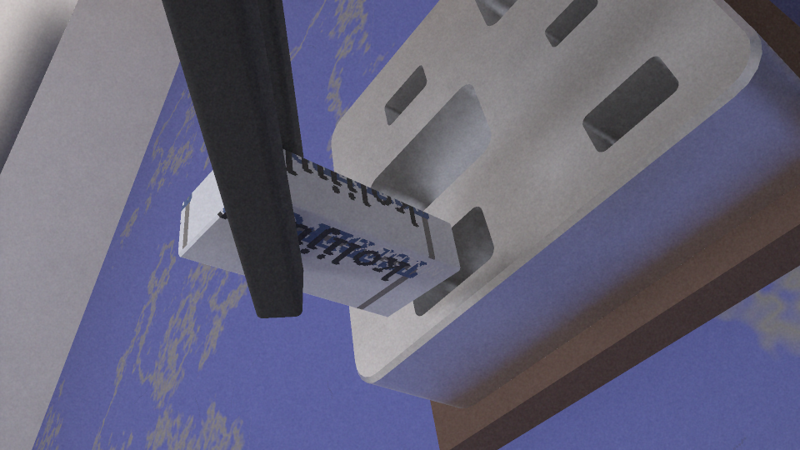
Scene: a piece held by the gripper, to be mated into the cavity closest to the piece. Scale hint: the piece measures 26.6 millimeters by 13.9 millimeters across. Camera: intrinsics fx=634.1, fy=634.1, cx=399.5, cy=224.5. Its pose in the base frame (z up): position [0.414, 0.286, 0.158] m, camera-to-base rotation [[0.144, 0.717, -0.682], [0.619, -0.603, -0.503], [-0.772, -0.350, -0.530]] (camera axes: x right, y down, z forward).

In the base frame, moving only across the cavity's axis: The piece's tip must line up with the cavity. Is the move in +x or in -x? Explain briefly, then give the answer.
Move down in the image ≈ -5.2 mm, along [0.63, -0.78, 0.00]
Move away from the camera ≈ 5.7 mm, along [-0.78, -0.63, 0.00]
x: -5.2 × 0.63 + 5.7 × -0.78 = -7.7 mm
Answer: -x

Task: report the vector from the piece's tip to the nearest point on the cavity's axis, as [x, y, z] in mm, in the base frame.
[-7.7, 0.4, 0.0]

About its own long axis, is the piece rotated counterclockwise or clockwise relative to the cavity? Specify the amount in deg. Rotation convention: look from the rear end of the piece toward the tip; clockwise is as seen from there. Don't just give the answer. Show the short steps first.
Across its tip, its midline runs from (415, 250) to (423, 293)
Matched to the cavity, that would run from (413, 251) to (425, 292)
So it's rolled about 6° clockwise
Answer: 6° clockwise

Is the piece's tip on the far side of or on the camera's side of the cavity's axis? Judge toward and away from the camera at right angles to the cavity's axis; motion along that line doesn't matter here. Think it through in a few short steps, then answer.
Tip at (419, 271), cavity at (447, 261)
Gap along the axis ≈ 11.5 mm
Pushed straight in, it lands at (452, 285)
Its miss has a component of 13.4 px towards the camera
Scale that way ≈ 2.33 px/mm
Offset = 13.4 / 2.33 = 5.8 mm
Answer: Camera's side

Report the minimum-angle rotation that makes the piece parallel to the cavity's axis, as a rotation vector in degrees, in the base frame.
[2, -5, 0]

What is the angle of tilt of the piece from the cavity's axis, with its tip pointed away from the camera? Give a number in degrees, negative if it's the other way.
5

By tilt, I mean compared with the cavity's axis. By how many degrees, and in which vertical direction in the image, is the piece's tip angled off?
2° up

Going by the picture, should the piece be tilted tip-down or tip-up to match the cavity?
tip-down

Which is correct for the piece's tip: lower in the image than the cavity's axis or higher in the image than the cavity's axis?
Lower

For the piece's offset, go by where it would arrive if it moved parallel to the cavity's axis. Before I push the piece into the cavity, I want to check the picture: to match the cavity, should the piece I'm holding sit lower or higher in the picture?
higher

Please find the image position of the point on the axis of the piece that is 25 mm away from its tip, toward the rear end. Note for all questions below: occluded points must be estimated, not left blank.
(340, 242)

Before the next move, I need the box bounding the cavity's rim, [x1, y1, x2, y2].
[406, 202, 496, 320]

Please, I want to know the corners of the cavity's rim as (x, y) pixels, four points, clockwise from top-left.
(406, 268), (479, 202), (496, 253), (416, 320)

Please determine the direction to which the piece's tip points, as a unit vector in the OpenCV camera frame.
[0.73, 0.30, 0.61]
